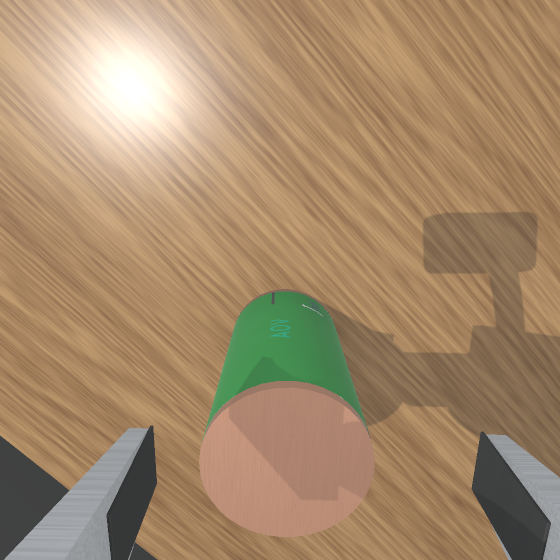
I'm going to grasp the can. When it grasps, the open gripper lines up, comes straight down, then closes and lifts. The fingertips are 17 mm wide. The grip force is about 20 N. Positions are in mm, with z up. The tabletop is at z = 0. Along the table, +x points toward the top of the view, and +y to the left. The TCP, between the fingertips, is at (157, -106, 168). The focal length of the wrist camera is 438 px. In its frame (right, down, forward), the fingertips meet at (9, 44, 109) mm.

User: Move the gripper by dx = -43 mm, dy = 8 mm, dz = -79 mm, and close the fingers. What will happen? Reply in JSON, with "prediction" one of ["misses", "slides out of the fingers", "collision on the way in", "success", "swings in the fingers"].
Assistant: {"prediction": "success"}

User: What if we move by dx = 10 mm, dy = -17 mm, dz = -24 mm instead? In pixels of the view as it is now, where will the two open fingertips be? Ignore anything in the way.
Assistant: (234, 374) and (503, 379)

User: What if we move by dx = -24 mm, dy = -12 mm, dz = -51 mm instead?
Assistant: (230, 420) and (443, 424)

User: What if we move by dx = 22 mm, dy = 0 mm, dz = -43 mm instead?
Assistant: (186, 314) and (427, 318)

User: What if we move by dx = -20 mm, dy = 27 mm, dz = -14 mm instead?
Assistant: (79, 483) and (353, 488)

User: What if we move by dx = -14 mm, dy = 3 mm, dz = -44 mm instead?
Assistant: (185, 408) and (410, 412)

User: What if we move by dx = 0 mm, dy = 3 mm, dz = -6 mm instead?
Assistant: (149, 440) and (454, 446)
